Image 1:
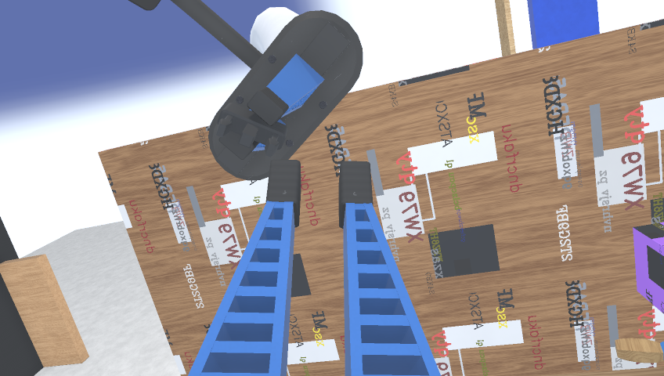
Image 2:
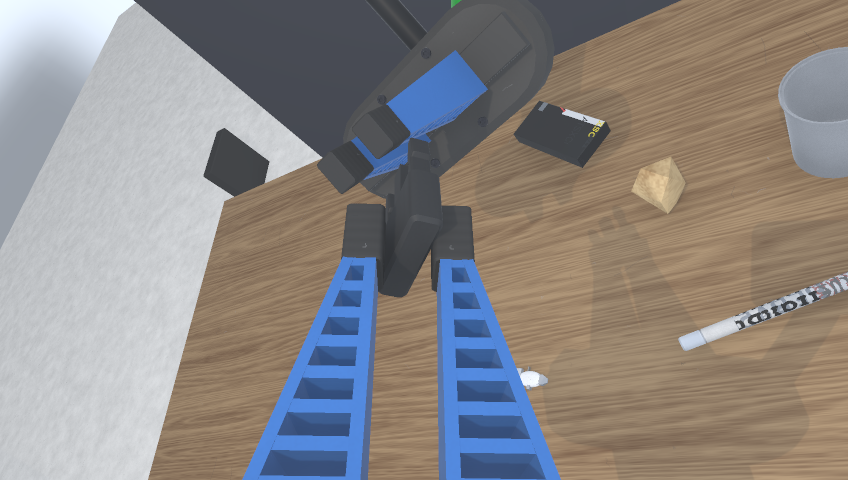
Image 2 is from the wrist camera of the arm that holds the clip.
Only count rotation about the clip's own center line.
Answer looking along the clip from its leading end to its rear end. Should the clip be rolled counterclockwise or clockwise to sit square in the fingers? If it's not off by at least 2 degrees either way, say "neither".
Clockwise
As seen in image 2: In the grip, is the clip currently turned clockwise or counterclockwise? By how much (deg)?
Clockwise, 17 degrees
